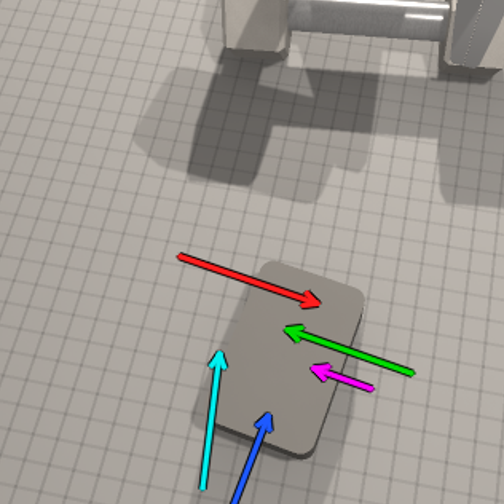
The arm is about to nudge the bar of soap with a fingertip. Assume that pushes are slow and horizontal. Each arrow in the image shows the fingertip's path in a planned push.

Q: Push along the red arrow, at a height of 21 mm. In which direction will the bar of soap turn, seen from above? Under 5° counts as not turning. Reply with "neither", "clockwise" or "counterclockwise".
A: clockwise
